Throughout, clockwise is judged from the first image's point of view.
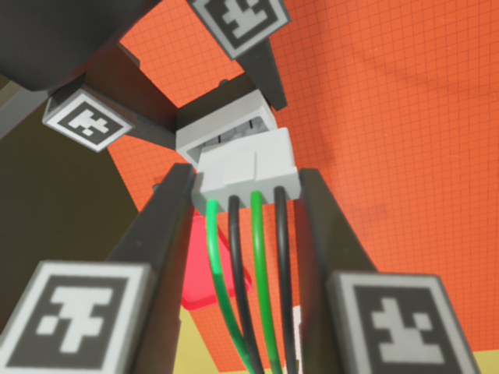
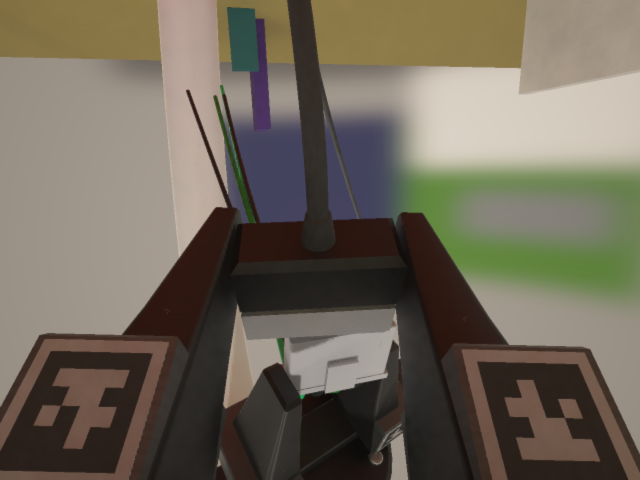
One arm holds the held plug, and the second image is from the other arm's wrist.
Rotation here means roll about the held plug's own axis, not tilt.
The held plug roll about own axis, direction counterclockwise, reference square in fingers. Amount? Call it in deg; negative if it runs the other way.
19
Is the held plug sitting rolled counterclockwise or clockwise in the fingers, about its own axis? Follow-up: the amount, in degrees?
Counterclockwise, 19°
